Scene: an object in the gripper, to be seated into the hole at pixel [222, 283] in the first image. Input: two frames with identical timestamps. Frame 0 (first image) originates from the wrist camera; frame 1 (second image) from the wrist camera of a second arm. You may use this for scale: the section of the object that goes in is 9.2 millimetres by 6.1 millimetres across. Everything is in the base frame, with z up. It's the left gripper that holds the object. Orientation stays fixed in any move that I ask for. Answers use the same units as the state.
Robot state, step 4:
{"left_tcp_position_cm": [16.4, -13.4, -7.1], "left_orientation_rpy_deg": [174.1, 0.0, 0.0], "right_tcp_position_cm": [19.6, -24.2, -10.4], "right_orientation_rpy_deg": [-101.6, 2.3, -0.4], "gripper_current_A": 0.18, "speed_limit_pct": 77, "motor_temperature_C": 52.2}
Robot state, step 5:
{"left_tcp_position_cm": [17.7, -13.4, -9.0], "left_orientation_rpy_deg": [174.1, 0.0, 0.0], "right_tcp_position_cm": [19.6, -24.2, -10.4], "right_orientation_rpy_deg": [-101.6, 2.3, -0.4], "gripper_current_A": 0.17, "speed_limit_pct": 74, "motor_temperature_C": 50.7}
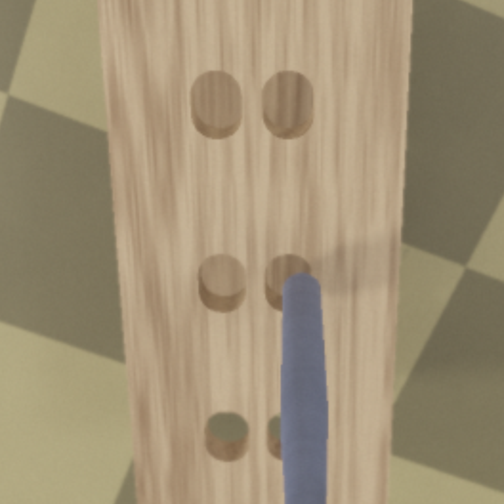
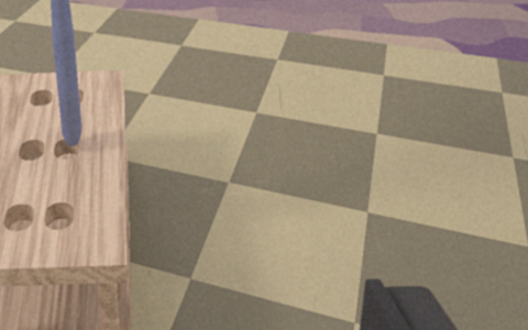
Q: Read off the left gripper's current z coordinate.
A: -9.0
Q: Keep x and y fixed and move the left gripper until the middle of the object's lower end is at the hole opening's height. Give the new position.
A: [17.7, -13.4, -9.2]
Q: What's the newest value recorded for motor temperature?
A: 50.7 C
